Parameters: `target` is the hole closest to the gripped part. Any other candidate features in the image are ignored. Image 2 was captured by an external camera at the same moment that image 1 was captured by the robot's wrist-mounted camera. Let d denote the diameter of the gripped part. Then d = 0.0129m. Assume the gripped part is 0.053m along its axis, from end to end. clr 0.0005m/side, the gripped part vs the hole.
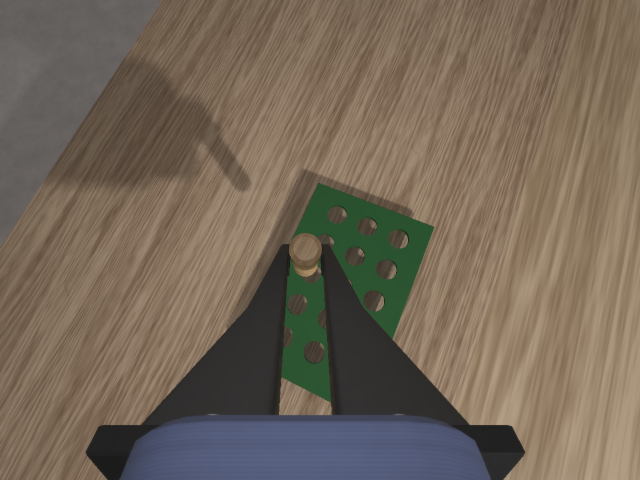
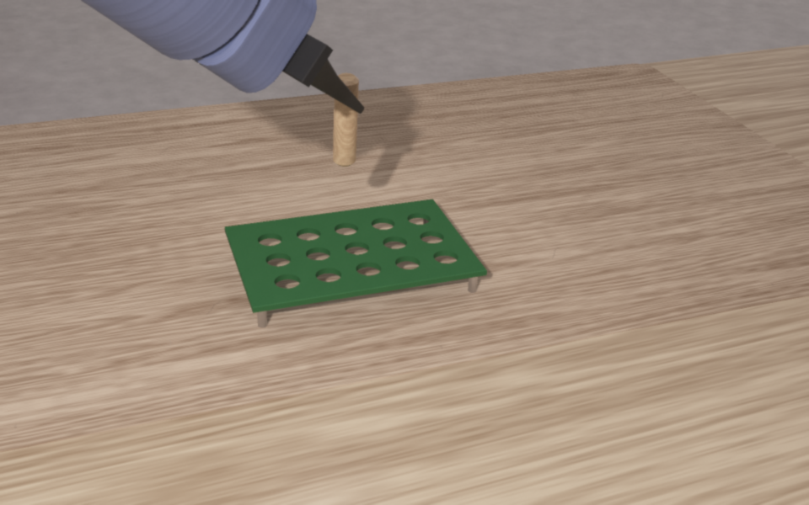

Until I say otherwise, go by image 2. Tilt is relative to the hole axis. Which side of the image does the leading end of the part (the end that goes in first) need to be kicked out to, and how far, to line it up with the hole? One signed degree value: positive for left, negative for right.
-2°

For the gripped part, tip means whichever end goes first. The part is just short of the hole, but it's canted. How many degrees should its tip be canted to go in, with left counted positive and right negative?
-2°

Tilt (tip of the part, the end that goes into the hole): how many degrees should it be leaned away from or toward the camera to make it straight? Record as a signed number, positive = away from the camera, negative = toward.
-5°

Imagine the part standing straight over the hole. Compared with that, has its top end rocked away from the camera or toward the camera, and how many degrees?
Toward the camera, 5 degrees.

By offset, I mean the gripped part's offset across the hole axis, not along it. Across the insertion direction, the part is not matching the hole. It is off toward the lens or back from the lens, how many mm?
Toward the lens, 1.2 mm.

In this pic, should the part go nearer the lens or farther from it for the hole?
Farther

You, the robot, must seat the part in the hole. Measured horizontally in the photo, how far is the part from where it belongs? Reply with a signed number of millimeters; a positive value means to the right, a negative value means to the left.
-1.0 mm
